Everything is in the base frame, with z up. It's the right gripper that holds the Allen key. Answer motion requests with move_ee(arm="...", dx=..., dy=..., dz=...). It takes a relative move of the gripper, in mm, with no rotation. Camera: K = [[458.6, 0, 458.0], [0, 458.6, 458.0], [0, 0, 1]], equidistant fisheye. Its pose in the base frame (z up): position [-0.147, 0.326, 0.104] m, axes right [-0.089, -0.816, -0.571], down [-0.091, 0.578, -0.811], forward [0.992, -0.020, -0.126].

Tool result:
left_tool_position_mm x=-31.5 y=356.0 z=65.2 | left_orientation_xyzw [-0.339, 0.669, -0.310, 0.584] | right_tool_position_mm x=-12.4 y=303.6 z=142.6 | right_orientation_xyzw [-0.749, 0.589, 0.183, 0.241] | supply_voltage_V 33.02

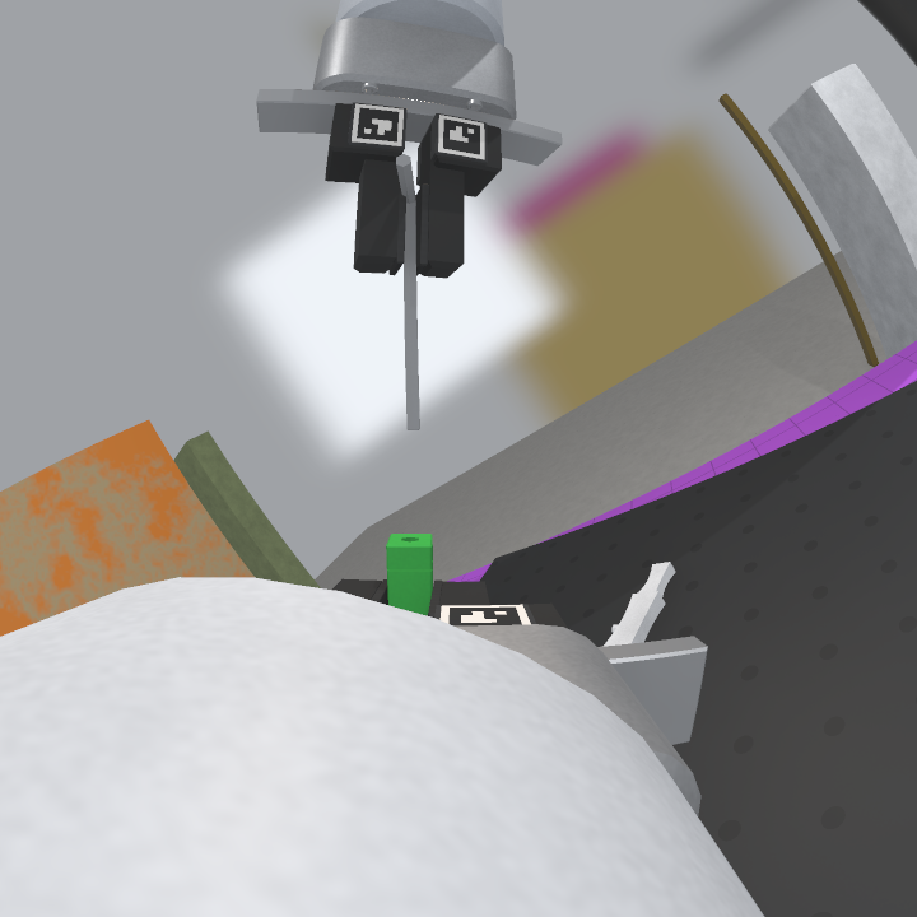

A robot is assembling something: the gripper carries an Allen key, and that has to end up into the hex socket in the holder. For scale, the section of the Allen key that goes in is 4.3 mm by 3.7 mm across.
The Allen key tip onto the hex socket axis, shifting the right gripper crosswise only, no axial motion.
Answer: move_ee(arm="right", dx=-22.9, dy=0.8, dz=0.5)
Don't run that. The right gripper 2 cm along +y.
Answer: move_ee(arm="right", dx=0.0, dy=20.0, dz=0.0)
